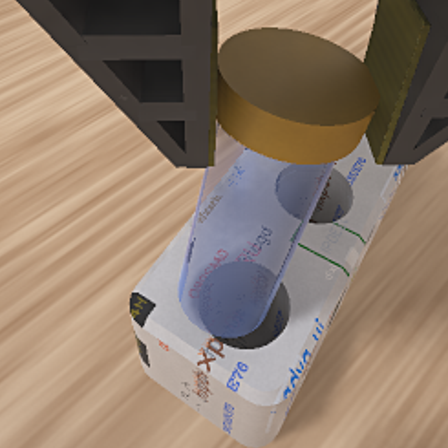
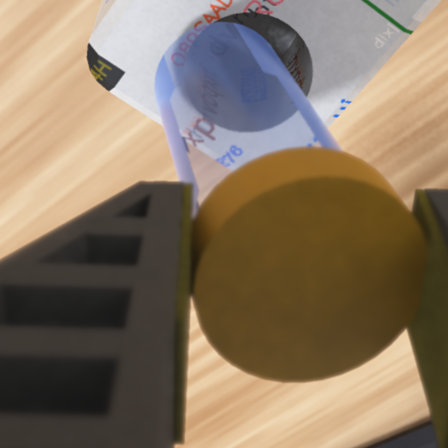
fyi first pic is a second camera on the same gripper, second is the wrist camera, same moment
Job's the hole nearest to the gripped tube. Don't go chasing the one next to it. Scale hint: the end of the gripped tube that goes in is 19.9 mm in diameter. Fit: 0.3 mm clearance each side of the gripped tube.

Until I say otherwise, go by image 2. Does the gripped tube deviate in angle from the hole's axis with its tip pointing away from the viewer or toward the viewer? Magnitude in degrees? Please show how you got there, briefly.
Tip at (217, 83)
50 mm back along its center line: (290, 237)
If it were straight, that would be at (215, 269)
The difference has a component of 26.1 px toward the viewer
At about 7.57 px/mm, that's 26.1 / 7.57 = 3.4 mm
Its back end leans asin(3.4 / 50) = 4° that way, so its tip points away from the viewer
=> 4° away
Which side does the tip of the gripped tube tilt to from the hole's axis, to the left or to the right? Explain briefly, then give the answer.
Tip at (217, 83)
50 mm back along its center line: (290, 237)
If it were straight, that would be at (215, 269)
The difference has a component of 75.5 px to the right
At about 9.16 px/mm, that's 75.5 / 9.16 = 8.2 mm
Its back end leans asin(8.2 / 50) = 9° that way, so its tip points to the left
=> left
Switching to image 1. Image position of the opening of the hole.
(243, 302)
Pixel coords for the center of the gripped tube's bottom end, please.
(222, 295)
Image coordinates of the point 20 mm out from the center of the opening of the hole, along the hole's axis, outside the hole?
(249, 255)
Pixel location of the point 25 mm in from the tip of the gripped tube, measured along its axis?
(247, 222)
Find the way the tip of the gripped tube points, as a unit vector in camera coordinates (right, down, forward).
[-0.15, 0.76, 0.63]
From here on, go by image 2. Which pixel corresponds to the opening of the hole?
(248, 74)
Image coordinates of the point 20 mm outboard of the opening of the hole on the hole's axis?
(251, 132)
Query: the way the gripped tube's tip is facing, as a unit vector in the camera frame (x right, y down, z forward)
[-0.15, -0.46, 0.87]
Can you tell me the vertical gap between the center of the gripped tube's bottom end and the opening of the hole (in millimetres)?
3.6
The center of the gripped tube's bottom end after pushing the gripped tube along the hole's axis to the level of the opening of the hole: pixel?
(217, 73)
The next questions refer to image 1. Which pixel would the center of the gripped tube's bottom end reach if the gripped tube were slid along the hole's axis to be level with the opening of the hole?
(222, 302)
